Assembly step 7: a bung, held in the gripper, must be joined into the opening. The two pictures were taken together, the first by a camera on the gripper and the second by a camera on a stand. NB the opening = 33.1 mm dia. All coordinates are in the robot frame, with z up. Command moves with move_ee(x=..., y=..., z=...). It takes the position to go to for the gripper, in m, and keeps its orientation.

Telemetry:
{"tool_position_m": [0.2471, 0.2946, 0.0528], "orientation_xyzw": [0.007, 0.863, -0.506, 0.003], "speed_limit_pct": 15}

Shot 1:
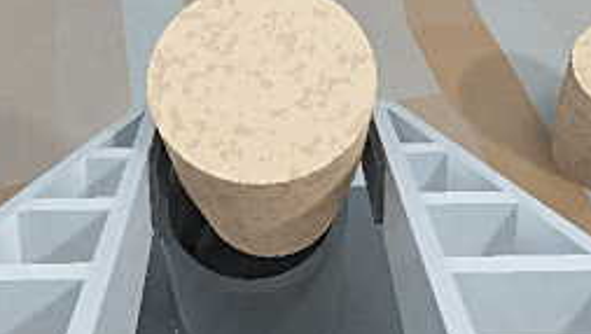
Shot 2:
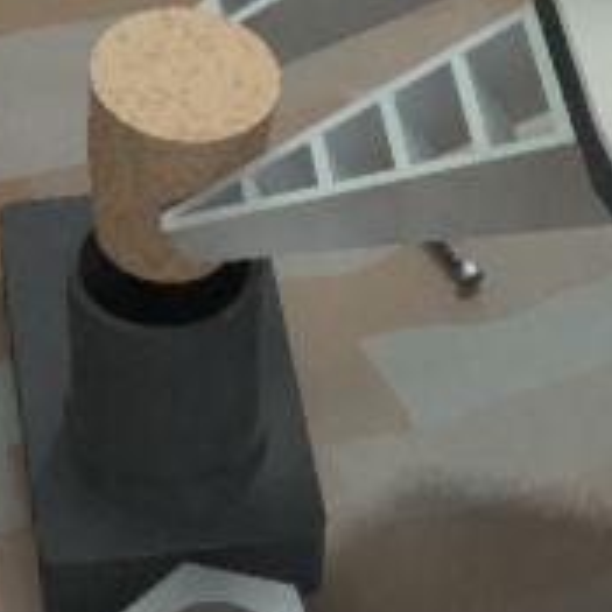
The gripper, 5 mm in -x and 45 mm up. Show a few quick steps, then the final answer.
Now at [0.2471, 0.2946, 0.0528]
Move by [-0.0050, 0.0000, 0.0450]
x: 0.2471 - 0.0050 = 0.2421
y: 0.2946 + 0.0000 = 0.2946
z: 0.0528 + 0.0450 = 0.0978
=> move_ee(x=0.2421, y=0.2946, z=0.0978)
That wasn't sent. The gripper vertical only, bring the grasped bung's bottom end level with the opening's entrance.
move_ee(x=0.2471, y=0.2946, z=0.0478)
